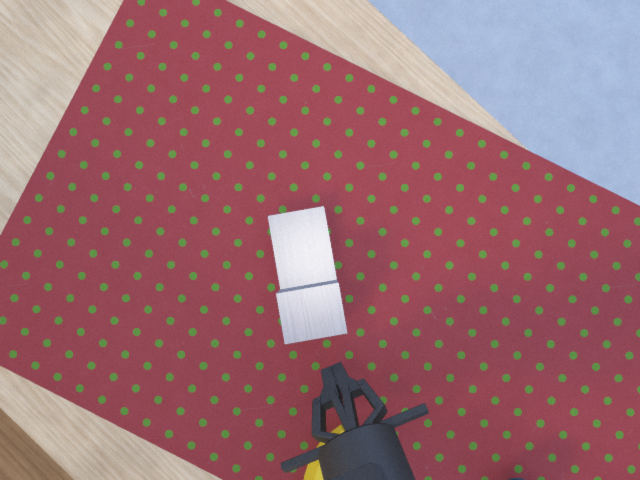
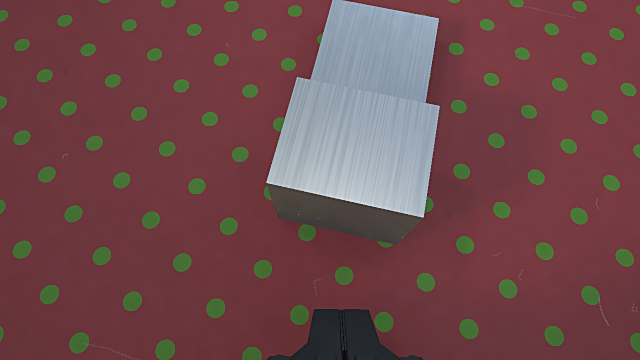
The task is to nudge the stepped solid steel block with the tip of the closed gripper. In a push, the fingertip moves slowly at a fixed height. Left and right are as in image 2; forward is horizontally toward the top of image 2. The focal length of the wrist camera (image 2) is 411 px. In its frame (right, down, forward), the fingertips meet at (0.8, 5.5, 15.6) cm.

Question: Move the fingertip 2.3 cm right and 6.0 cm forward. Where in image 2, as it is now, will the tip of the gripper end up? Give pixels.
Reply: (391, 177)

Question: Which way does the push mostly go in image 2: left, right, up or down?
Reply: up

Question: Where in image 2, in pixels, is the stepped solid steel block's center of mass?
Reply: (358, 132)

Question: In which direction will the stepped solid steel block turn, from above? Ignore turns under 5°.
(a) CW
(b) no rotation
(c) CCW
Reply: c

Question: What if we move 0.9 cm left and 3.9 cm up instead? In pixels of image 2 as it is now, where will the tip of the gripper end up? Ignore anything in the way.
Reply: (316, 323)

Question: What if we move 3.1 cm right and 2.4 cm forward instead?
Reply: (416, 262)

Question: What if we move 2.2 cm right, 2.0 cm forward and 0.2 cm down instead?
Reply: (394, 273)

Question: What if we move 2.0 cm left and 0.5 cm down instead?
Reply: (289, 325)
